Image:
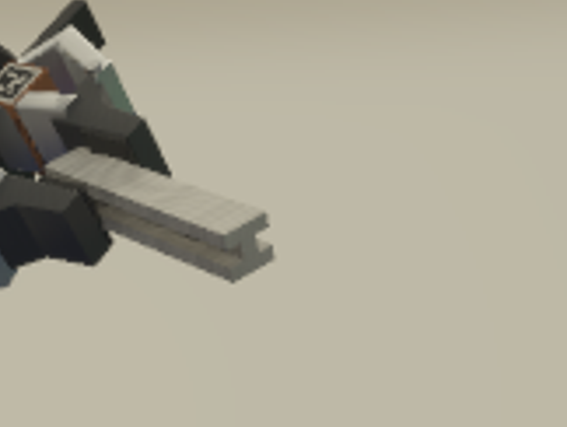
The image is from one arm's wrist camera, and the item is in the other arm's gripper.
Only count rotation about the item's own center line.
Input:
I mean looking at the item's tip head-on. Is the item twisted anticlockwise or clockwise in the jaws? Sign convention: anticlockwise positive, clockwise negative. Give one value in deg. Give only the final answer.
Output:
-18
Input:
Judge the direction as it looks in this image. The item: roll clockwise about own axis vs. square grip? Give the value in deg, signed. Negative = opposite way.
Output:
+18
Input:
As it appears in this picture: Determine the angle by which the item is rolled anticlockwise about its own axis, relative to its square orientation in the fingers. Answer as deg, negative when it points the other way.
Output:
-18
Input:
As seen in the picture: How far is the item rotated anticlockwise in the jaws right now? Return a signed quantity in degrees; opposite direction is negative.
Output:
-18
